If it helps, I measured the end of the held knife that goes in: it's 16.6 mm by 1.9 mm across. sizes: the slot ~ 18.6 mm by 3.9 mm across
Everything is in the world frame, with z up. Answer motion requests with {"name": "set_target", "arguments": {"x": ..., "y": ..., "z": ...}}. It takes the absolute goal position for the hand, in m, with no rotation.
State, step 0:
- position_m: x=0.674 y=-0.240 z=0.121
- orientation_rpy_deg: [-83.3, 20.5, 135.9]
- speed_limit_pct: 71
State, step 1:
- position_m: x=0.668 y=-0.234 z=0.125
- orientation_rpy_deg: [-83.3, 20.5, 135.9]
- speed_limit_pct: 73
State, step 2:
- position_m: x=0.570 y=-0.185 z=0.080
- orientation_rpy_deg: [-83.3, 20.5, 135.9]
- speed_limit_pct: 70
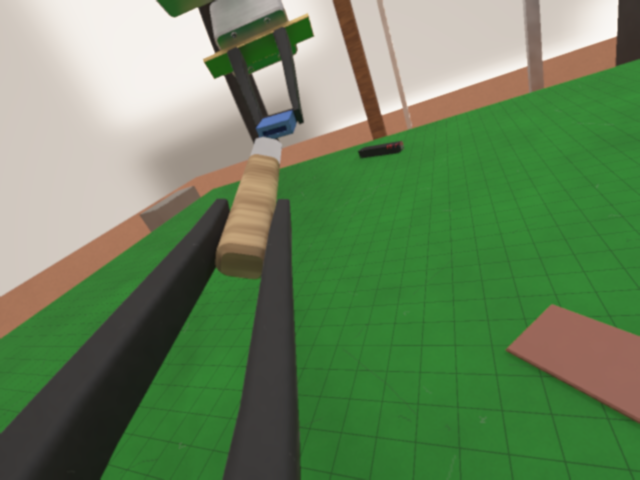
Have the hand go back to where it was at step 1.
{"name": "set_target", "arguments": {"x": 0.668, "y": -0.234, "z": 0.125}}
